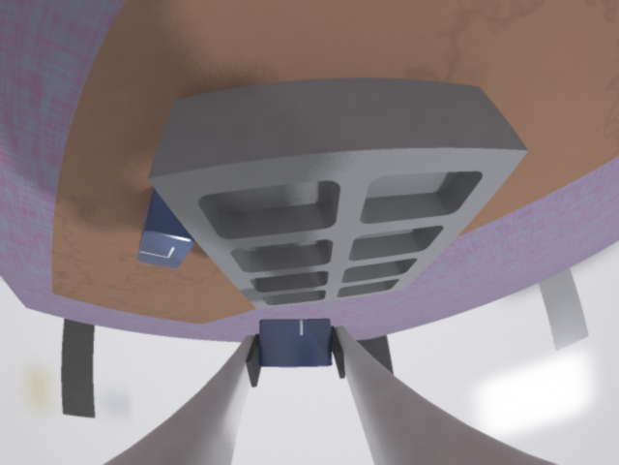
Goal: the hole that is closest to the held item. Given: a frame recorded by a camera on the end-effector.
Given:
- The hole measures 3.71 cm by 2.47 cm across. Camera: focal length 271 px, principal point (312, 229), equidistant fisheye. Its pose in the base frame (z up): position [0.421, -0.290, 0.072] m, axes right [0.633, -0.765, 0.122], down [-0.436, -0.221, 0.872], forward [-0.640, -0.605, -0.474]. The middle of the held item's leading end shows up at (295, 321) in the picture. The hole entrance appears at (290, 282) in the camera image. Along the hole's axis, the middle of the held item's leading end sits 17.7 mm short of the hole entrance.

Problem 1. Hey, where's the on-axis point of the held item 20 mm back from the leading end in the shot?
(296, 360)
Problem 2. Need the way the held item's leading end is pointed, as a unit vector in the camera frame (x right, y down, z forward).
[-0.03, -0.91, 0.42]
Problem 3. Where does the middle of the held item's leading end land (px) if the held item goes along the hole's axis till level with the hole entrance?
(292, 288)
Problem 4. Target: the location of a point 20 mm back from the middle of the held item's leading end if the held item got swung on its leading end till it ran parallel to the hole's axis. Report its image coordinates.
(300, 360)
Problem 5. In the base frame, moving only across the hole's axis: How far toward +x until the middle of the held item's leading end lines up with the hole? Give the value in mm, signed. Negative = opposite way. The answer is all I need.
7
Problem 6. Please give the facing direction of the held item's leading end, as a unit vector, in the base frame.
[0.11, -0.03, -0.99]
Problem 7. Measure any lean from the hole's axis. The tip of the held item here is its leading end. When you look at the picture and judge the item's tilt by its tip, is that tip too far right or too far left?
The tip is too far right.
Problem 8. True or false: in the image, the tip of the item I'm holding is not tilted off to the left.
True
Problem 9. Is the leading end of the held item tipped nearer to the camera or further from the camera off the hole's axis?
Nearer
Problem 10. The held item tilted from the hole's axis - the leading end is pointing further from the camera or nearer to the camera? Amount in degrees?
Nearer, 3.7°
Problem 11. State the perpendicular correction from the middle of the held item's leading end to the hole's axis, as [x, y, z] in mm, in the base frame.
[7.5, 6.4, 0.0]
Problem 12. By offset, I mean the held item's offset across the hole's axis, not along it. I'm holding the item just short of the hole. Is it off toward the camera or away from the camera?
It's off away from the camera.
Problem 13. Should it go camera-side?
Yes.
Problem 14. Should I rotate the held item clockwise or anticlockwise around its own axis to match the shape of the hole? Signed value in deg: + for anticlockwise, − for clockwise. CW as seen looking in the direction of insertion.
0.0
